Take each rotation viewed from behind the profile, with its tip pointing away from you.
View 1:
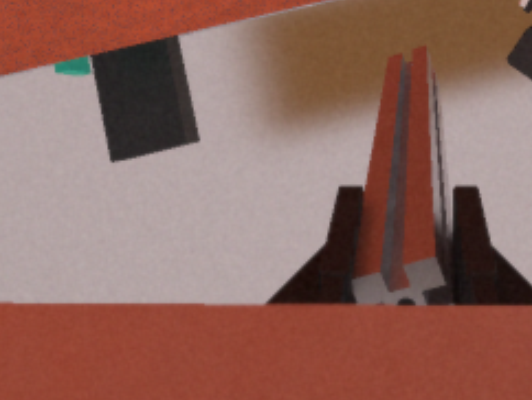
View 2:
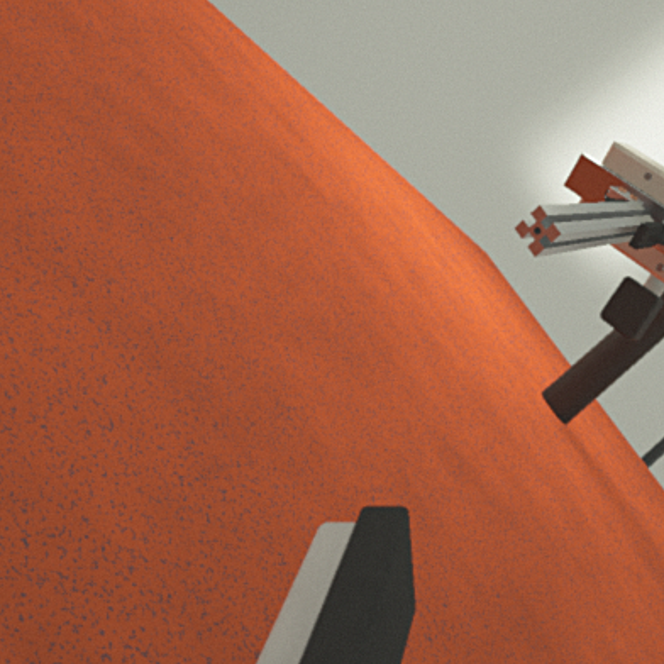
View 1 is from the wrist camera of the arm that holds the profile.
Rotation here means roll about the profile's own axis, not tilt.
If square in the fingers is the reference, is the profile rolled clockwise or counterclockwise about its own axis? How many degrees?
18.8° counterclockwise
